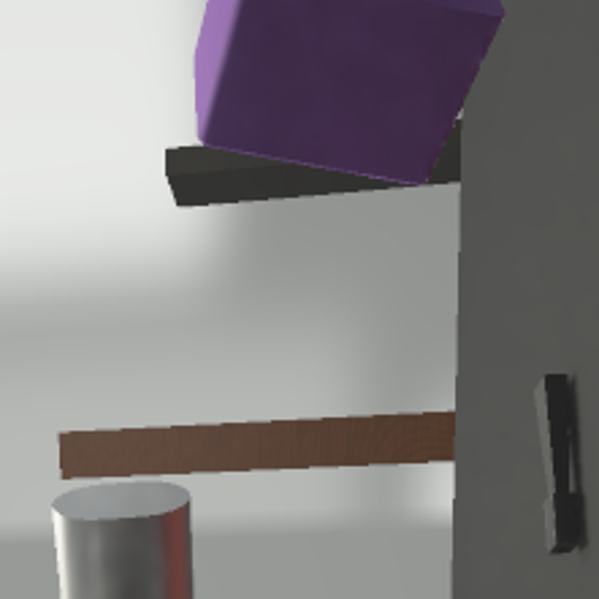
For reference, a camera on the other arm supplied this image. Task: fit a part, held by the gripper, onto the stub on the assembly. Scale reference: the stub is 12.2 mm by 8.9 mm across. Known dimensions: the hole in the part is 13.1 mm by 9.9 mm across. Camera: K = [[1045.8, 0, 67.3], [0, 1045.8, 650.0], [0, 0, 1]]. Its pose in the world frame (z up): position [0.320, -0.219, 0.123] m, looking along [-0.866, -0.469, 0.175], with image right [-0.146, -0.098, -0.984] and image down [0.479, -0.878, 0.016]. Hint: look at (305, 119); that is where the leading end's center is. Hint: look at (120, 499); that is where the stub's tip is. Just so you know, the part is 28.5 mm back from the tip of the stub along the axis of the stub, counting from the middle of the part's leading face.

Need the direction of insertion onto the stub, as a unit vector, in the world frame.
[0.00, -1.00, 0.01]

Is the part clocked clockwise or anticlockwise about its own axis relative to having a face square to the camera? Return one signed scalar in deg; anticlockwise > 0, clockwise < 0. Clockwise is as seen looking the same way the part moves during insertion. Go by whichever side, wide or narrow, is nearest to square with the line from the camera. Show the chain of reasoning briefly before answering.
Across its leading end, its midline runs from (194, 97) to (414, 139)
Square to the camera, that would run from (196, 84) to (415, 153)
So it's rolled about 14° anticlockwise
So: 14

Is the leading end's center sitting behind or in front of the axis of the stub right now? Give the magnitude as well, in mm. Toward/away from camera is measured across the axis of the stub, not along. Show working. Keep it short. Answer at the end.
Leading end at (305, 119), stub at (120, 499)
Gap along the axis ≈ 28.5 mm
Pushed straight on, it lands at (300, 480)
Its miss has a component of 10.6 px away from the viewer
Scale that way ≈ 3.91 px/mm
Offset = 10.6 / 3.91 = 2.7 mm
So: behind, 2.7 mm

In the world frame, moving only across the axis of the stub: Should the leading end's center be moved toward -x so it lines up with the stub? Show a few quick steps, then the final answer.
Move to the right ≈ -15.7 mm, along [-0.04, -0.01, -1.00]
Move away from the viewer ≈ -2.7 mm, along [-1.00, 0.00, 0.04]
x: -15.7 × -0.04 + -2.7 × -1.0 = 3.3 mm
So: no

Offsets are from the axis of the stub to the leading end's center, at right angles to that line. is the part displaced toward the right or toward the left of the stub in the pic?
toward the right

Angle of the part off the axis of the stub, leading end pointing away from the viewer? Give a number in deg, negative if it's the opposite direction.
25

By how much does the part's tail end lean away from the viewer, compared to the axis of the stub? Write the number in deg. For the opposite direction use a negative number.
-25

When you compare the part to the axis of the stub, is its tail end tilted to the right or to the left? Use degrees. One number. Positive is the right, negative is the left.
16
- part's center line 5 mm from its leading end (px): (329, 50)
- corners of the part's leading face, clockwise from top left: (192, 54), (401, 94), (428, 190), (195, 146)
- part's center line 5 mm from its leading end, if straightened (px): (306, 42)
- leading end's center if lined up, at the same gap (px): (95, 140)
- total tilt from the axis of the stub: 30°
